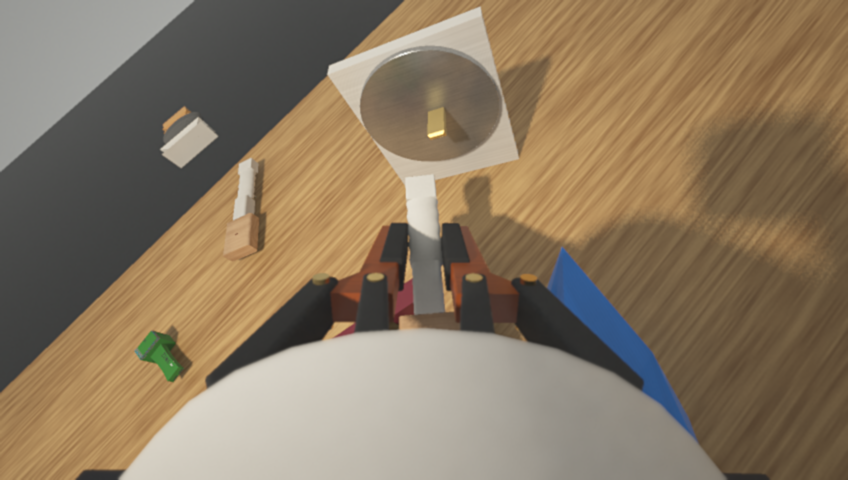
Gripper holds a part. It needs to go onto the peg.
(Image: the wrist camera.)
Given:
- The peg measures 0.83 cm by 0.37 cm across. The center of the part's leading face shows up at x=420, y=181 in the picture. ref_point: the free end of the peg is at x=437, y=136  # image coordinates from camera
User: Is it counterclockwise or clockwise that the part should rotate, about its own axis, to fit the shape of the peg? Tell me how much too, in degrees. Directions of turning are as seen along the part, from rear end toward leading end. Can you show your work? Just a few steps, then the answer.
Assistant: Across its leading end, its midline runs from x=406, y=182 to x=434, y=179
Matched to the peg, that would run from x=407, y=184 to x=434, y=177
So it's rolled about 16° clockwise
So: counterclockwise, 16 degrees

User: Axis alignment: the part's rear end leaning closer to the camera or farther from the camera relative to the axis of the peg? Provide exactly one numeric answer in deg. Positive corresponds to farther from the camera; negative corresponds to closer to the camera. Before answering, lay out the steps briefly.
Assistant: Leading end at x=420, y=181
50 mm back along its center line: x=428, y=284
If it were straight, that would be at x=419, y=282
The difference has a component of 2.6 px farther from the camera
At about 1.04 px/mm, that's 2.6 / 1.04 = 2.5 mm
Its rear end leans asin(2.5 / 50) = 3° that way, so its leading end points closer to the camera
So: 3

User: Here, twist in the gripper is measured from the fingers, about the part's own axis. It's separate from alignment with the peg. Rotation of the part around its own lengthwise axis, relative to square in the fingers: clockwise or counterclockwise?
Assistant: counterclockwise

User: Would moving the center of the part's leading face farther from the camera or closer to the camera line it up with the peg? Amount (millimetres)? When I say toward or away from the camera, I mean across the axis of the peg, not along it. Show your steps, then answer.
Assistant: Leading end at x=420, y=181, peg at x=437, y=136
Gap along the axis ≈ 25.8 mm
Pushed straight on, it lands at x=421, y=139
Its miss has a component of 2.7 px farther from the camera
Scale that way ≈ 1.52 px/mm
Offset = 2.7 / 1.52 = 1.8 mm
So: closer, 1.8 mm

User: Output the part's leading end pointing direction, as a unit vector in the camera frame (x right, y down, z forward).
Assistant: [-0.06, -0.89, 0.46]

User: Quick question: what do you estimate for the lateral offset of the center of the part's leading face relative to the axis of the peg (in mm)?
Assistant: 8.0 mm

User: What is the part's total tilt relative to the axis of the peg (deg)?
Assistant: 5 degrees
